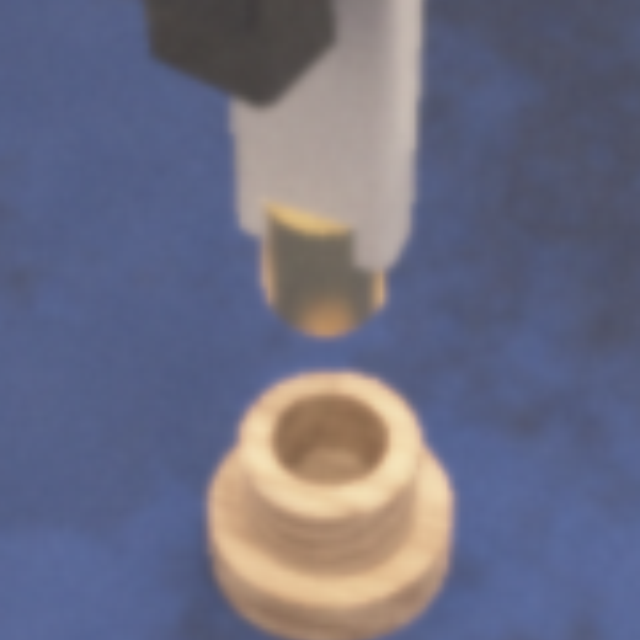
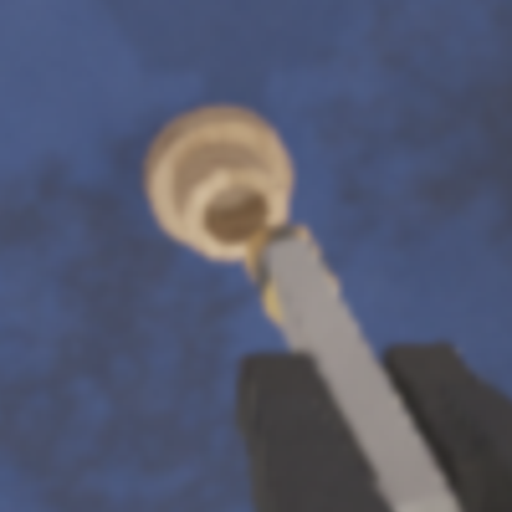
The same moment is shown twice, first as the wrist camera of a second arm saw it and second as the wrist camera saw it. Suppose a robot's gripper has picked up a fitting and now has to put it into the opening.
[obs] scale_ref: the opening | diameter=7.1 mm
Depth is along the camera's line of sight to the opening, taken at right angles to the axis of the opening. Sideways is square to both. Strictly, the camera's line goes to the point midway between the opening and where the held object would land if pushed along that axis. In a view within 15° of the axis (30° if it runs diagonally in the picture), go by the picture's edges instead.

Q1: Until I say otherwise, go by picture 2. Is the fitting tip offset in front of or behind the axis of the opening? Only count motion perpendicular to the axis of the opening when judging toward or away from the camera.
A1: in front

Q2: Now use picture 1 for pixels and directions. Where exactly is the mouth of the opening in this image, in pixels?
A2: [329, 439]

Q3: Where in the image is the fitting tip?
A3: [325, 291]

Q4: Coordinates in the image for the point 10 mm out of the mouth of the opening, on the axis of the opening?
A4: [329, 330]

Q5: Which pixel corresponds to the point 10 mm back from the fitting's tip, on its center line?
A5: [324, 168]

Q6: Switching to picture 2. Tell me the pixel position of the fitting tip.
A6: [278, 252]

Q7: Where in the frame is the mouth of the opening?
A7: [235, 215]

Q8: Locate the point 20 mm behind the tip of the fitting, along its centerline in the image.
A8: [333, 360]

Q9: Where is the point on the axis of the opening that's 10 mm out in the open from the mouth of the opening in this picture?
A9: [258, 262]

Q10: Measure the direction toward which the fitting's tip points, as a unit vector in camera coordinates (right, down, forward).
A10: [-0.04, -0.46, 0.89]

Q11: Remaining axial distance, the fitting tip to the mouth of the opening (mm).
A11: 11 mm

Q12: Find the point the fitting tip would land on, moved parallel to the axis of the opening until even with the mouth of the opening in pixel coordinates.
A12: [252, 201]

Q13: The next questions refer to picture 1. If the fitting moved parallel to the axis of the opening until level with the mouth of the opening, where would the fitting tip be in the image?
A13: [326, 409]
